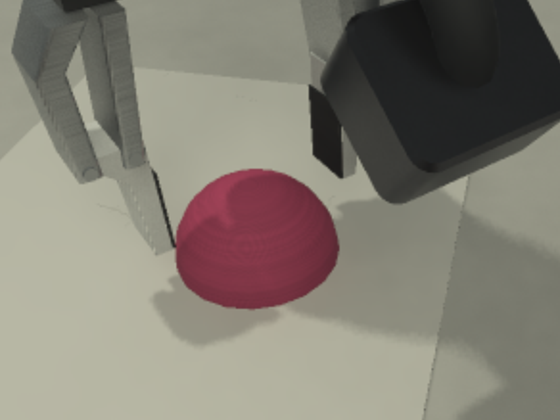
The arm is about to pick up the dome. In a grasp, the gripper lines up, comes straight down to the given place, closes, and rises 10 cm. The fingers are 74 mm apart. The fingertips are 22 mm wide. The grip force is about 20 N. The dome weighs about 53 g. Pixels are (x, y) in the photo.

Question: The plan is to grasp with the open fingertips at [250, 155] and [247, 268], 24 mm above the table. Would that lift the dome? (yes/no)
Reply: no
